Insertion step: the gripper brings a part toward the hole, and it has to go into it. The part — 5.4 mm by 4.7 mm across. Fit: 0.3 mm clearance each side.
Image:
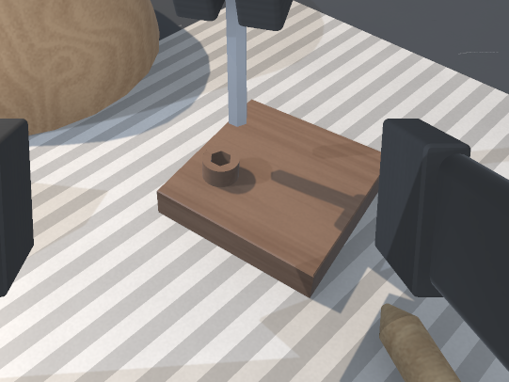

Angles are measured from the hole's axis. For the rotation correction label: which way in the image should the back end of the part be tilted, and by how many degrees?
Right, 2°
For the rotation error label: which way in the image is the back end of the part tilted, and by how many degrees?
Left, 2°
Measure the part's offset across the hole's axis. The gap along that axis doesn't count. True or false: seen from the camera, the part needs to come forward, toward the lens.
True
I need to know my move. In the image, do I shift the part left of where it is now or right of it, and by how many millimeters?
Left of it, 4 mm
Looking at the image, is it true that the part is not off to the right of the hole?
No
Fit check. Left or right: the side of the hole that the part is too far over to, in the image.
Right
